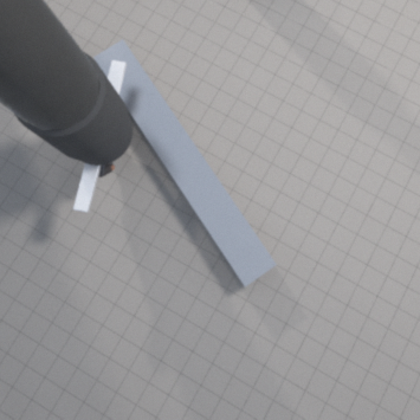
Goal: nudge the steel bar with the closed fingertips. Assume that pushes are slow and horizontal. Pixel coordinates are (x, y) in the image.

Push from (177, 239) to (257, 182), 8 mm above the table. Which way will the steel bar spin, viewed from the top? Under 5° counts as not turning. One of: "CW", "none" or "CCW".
CCW
